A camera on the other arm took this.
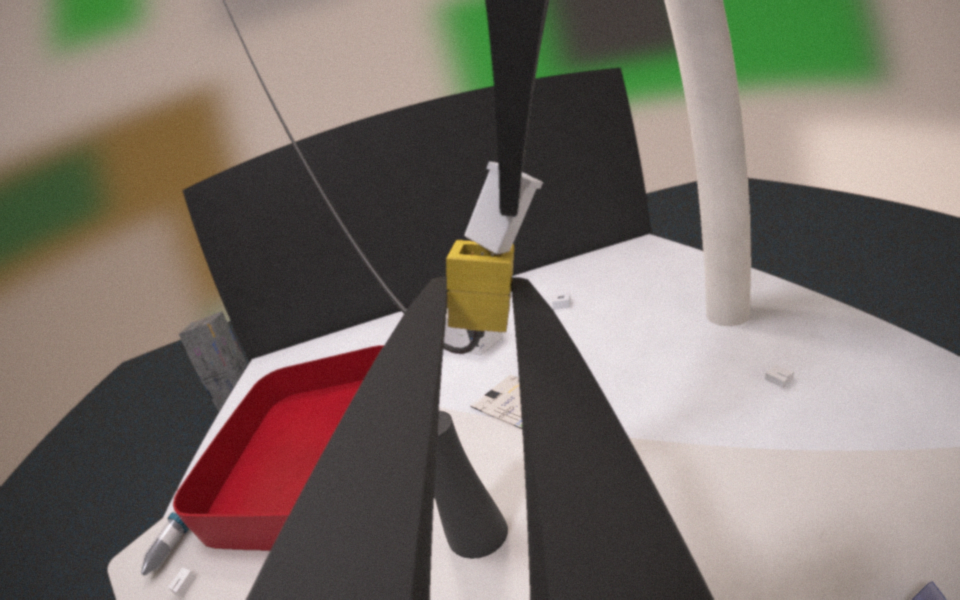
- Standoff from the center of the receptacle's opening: 2.4 mm
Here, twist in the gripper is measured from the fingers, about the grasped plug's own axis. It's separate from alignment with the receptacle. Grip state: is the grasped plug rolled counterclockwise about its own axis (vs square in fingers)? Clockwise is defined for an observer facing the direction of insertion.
No
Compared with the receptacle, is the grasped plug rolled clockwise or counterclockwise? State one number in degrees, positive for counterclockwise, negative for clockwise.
-23.3
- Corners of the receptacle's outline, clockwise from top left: (463, 243), (504, 246), (501, 257), (458, 254)
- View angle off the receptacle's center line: 68.6°
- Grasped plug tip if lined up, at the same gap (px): (482, 242)
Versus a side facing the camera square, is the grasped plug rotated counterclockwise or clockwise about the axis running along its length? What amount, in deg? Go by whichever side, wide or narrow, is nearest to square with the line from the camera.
Clockwise, 22.9°
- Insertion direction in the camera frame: [-0.02, 0.88, 0.47]
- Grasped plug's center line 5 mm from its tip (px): (493, 228)
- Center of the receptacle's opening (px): (481, 250)
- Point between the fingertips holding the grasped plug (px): (510, 208)
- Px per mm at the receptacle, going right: 3.4
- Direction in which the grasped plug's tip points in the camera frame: [-0.35, 0.84, 0.41]
